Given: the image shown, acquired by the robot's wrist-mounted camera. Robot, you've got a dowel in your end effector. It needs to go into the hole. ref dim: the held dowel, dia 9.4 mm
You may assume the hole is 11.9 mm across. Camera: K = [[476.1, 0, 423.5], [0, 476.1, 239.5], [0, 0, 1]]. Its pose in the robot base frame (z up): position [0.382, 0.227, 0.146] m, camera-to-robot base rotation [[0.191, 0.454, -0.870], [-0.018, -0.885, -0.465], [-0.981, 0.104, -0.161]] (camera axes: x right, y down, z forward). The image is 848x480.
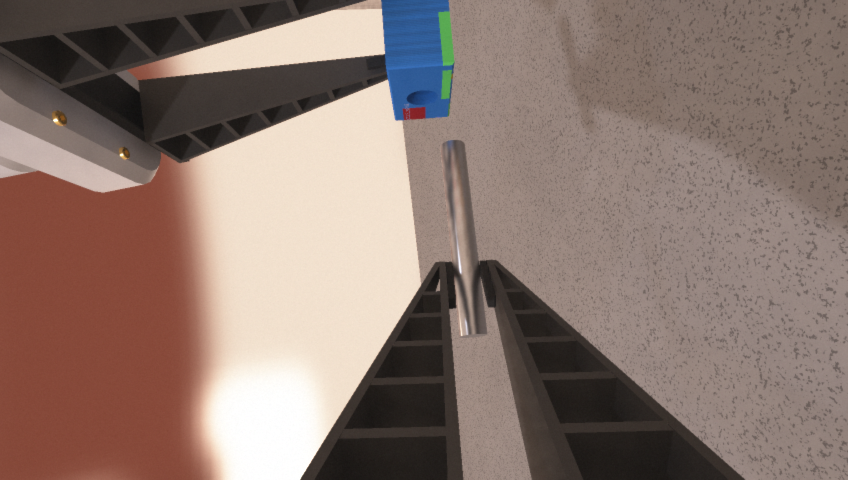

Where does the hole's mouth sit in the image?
(422, 97)
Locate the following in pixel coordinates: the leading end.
(452, 146)
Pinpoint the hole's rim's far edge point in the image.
(423, 104)
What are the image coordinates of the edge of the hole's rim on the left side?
(406, 99)
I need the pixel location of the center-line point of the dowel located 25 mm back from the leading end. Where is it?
(459, 207)
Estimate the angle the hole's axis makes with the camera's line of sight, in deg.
64
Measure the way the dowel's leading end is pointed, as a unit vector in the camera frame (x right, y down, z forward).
[-0.08, -0.95, 0.31]
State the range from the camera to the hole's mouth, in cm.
18.5 cm
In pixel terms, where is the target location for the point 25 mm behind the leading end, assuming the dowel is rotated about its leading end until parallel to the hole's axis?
(458, 210)
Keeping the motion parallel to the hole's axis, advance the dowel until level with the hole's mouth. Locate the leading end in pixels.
(448, 102)
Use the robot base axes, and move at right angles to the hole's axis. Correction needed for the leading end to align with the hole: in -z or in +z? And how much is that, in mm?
10.7 mm +z
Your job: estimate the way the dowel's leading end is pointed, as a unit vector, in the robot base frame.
[-0.72, 0.69, -0.07]
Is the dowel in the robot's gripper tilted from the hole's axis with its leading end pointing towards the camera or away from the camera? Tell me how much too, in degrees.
9° away
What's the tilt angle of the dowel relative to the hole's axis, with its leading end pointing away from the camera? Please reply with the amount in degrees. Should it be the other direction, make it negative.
+9
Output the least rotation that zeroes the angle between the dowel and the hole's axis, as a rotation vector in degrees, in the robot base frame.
[1, 0, -9]
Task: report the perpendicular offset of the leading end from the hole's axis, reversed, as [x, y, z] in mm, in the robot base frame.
[3.2, 3.1, 10.7]
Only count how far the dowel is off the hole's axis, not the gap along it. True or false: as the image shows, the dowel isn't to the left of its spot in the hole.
True
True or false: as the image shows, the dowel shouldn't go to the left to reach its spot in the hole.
False
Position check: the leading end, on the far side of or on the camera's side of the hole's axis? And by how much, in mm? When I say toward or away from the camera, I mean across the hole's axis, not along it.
6.5 mm to the far side
